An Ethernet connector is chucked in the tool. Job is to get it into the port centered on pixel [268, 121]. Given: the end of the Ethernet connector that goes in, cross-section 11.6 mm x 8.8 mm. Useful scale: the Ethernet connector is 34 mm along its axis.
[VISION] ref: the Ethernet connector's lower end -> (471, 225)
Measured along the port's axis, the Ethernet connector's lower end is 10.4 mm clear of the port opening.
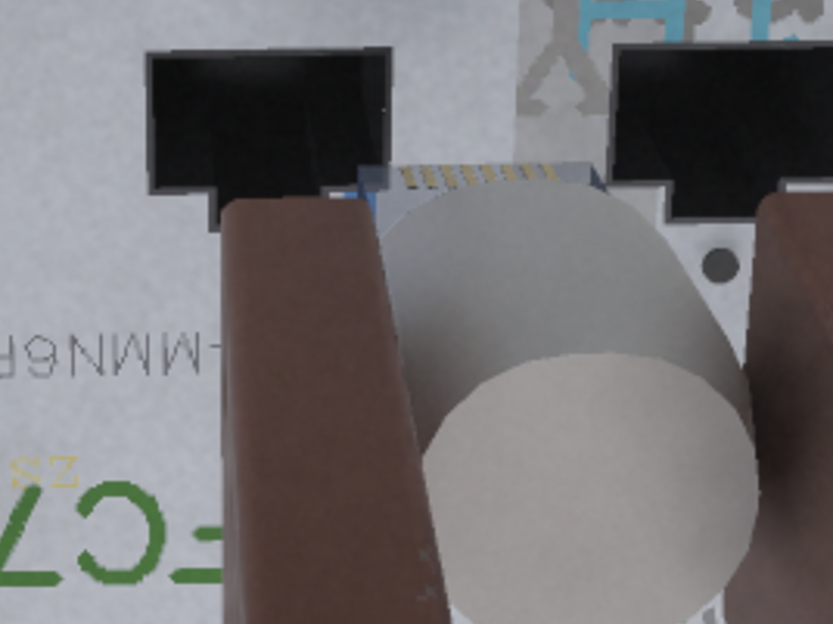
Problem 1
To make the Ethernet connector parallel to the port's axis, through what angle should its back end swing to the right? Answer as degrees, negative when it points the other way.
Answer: -1.4

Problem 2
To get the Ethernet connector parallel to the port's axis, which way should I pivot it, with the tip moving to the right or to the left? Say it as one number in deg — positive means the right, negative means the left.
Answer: 1.4

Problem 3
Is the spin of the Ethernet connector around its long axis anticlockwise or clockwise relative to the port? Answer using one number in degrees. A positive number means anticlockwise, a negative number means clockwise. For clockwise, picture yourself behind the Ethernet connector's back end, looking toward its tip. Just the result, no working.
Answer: 0.0

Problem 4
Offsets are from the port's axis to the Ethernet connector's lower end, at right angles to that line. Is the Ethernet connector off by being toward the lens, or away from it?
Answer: Away from the lens, 4.3 mm.

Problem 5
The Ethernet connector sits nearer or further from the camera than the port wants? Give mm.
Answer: Further, 4.3 mm.

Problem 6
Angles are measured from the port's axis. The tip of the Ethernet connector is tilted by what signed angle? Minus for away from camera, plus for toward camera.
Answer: -2.7°

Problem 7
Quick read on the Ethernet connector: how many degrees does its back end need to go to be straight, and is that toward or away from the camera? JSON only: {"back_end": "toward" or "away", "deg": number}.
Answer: {"back_end": "away", "deg": 2.7}

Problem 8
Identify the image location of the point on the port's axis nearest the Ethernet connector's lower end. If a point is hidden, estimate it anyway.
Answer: (278, 189)

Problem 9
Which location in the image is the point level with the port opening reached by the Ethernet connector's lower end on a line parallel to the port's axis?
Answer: (449, 155)
